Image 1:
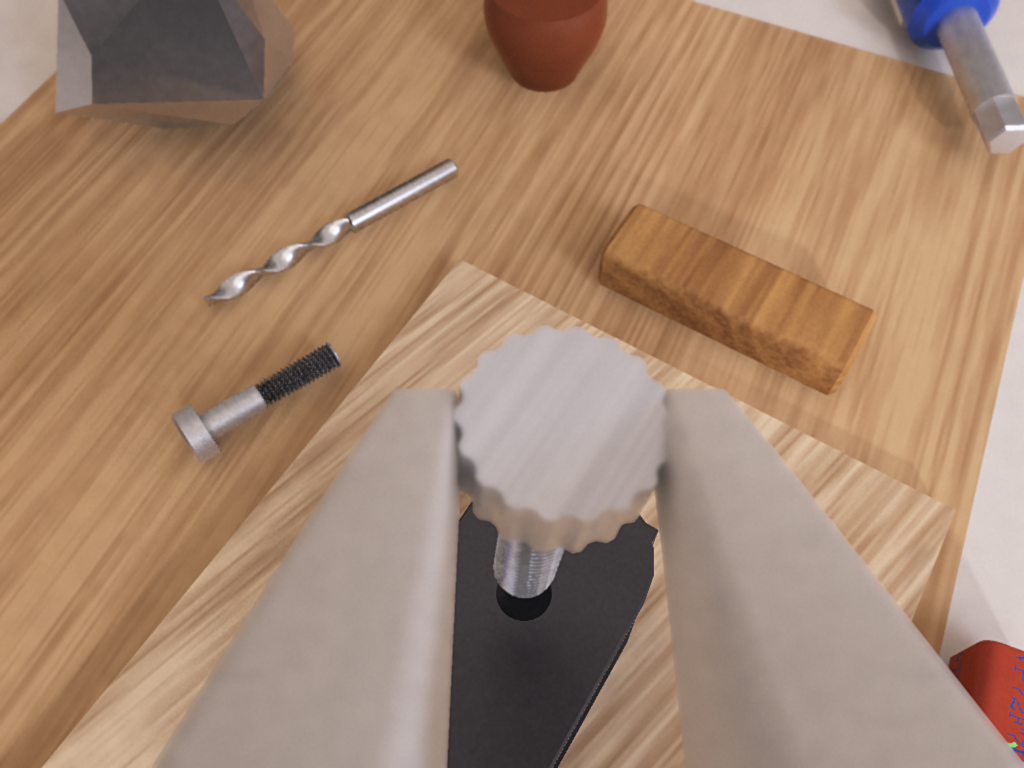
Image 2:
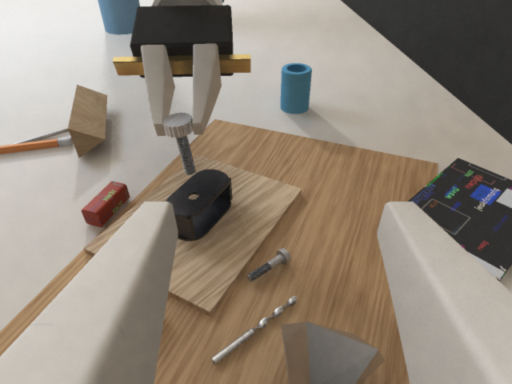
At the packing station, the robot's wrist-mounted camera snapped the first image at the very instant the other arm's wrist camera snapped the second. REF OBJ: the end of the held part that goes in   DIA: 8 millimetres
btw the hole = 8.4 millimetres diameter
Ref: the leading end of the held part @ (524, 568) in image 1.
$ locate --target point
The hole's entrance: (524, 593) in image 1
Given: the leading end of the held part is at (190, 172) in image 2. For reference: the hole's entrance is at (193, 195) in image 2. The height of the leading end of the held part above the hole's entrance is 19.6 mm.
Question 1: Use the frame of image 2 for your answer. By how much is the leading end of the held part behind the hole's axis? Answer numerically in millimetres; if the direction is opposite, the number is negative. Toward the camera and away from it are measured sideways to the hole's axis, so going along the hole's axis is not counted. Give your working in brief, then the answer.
Image 2: tip at (190, 172), hole at (193, 195)
Image 1: tip at (524, 568), hole at (524, 593)
Let g be the gap along the axis, d the offset away from image 2's camera, and s the offset to the right in image 2
s ≈ 0.5 mm
In image 2 it looks 16.9 mm out along the axis: 0.78 g + 0.63 d = 16.9
In image 1 it looks 3.0 mm out along the axis: 0.28 g - 0.94 d - 0.18 s = 3.0
Solving: g = 19.6 mm, d = 2.6 mm
Answer: 2.6

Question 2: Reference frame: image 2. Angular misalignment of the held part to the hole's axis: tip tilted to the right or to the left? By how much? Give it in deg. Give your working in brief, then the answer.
Tip at (190, 172)
30 mm back along its center line: (181, 136)
If it were straight, that would be at (184, 135)
The difference has a component of 3.6 px to the left
At about 1.53 px/mm, that's 3.6 / 1.53 = 2.4 mm
Its back end leans asin(2.4 / 30) = 5° that way, so its tip points to the right
Answer: 5° right

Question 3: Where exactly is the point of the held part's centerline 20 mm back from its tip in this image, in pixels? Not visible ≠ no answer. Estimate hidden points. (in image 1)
(539, 511)

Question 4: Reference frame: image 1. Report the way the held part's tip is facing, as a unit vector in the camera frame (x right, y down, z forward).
[-0.08, 0.49, 0.87]

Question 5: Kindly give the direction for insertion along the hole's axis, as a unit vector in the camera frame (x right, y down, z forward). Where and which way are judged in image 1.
[0.00, 0.50, 0.87]

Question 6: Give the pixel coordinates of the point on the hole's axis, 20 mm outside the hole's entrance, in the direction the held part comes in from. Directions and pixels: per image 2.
(190, 174)

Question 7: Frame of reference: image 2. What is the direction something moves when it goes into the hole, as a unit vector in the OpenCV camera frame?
[0.00, 0.76, 0.65]

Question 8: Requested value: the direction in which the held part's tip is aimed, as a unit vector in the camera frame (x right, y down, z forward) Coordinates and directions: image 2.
[0.08, 0.76, 0.65]

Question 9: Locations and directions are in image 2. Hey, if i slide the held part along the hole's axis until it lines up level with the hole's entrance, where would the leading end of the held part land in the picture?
(193, 193)

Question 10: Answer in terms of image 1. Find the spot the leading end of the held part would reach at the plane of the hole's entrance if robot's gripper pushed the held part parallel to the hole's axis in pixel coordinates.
(523, 611)
